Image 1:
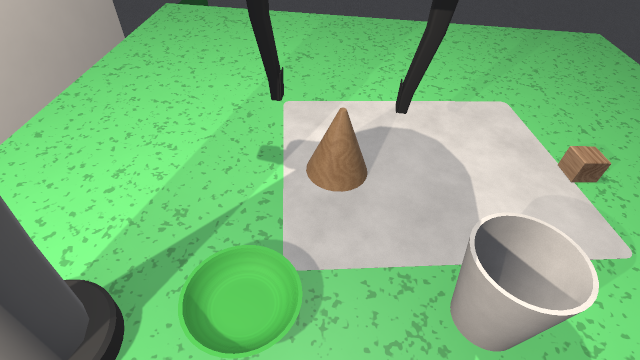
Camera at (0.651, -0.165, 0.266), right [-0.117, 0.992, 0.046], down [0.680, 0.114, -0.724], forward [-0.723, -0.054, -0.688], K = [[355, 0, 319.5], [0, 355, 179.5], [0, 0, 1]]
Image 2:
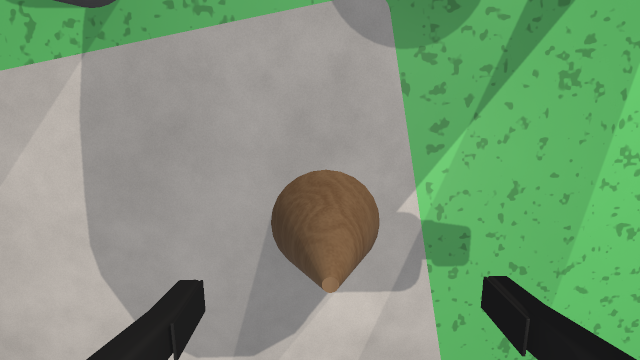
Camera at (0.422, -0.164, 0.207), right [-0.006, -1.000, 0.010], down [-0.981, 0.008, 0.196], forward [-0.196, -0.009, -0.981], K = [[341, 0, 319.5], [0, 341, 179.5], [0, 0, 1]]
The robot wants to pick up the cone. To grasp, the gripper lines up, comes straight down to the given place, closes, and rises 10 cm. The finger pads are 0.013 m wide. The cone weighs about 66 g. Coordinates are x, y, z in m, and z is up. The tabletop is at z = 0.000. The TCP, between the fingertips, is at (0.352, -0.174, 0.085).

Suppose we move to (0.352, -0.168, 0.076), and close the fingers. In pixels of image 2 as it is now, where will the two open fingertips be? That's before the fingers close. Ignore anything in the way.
(197, 282) and (458, 279)

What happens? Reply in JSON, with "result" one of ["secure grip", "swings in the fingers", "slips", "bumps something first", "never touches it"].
{"result": "secure grip"}

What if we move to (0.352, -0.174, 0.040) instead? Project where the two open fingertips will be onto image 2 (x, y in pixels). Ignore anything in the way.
(232, 249) and (440, 247)

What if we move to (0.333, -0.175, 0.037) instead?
(237, 280) and (439, 277)

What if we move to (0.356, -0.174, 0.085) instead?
(203, 285) and (482, 282)

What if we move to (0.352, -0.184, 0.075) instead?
(236, 282) and (494, 278)
